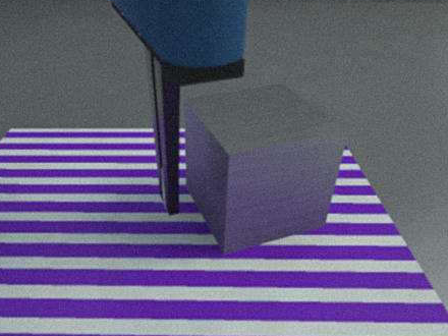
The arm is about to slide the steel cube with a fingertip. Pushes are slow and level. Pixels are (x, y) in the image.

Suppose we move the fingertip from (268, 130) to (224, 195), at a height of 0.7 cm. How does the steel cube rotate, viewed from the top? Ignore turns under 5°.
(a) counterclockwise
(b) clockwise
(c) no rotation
a
